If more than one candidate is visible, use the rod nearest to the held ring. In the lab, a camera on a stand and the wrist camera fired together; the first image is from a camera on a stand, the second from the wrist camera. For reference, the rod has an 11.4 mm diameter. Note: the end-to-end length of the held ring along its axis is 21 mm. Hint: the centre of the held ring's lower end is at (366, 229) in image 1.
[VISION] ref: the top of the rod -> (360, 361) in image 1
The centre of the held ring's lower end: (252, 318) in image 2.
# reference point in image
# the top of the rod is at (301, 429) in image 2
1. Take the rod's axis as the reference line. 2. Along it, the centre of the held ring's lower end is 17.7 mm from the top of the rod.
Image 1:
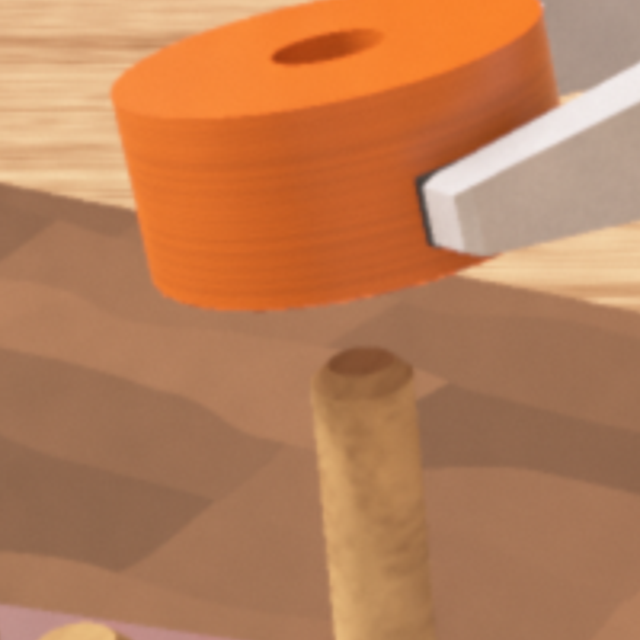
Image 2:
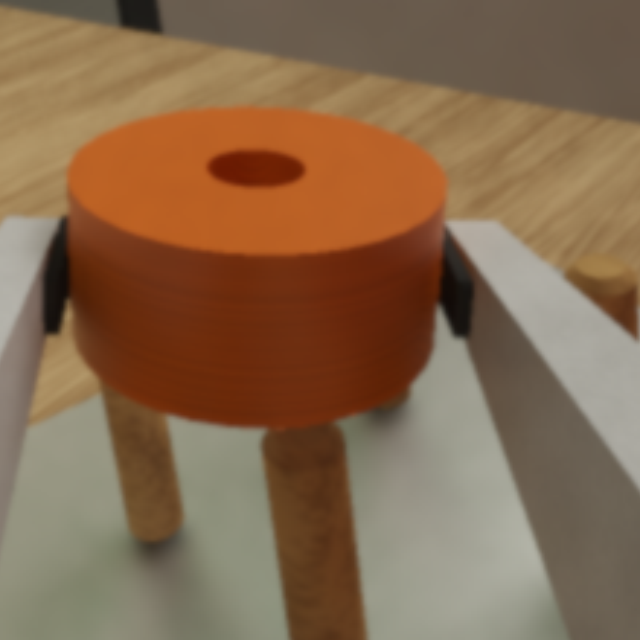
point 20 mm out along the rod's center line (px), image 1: (346, 197)
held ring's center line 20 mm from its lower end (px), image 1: (330, 54)
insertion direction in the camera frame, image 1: [0.03, 0.95, 0.32]
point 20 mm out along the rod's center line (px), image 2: (284, 300)
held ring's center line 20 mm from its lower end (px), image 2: (255, 174)
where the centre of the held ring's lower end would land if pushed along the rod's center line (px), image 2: (268, 431)
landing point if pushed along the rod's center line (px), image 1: (379, 375)
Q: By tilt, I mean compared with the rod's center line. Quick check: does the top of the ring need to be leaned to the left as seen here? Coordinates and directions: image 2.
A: Yes.
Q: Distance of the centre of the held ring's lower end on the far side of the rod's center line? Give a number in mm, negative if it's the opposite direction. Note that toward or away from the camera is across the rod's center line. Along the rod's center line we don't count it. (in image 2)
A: 0.5
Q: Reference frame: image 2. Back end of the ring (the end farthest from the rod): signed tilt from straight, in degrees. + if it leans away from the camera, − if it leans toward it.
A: 2°
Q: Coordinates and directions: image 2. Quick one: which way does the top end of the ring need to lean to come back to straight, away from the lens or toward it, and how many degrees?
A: Toward the lens, 2°
